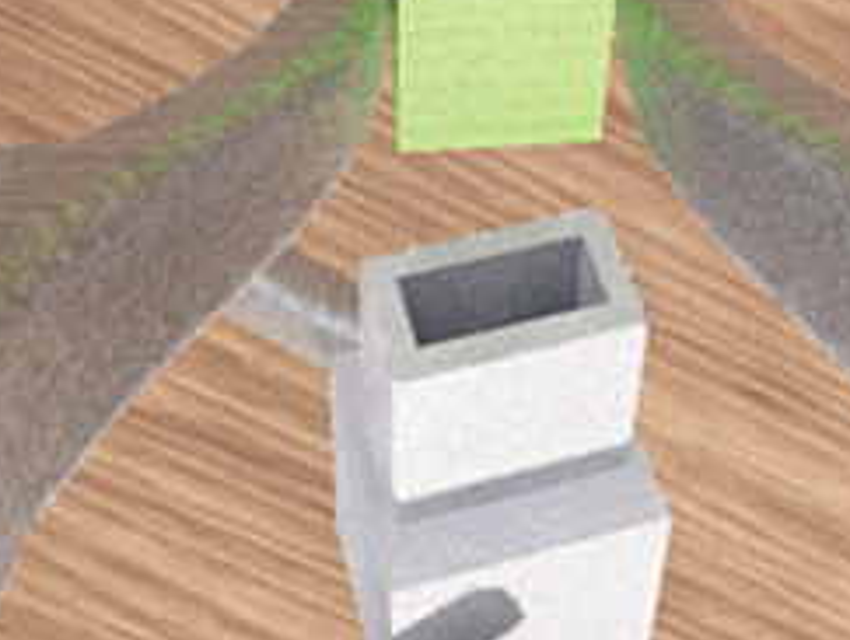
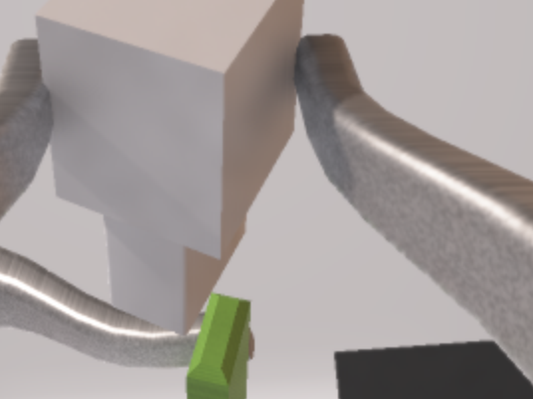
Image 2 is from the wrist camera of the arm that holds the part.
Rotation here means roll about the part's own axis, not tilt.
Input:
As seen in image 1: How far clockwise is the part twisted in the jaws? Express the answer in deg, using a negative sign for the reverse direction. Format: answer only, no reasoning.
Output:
-27
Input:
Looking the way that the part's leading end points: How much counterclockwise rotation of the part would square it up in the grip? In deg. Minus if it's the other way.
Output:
27
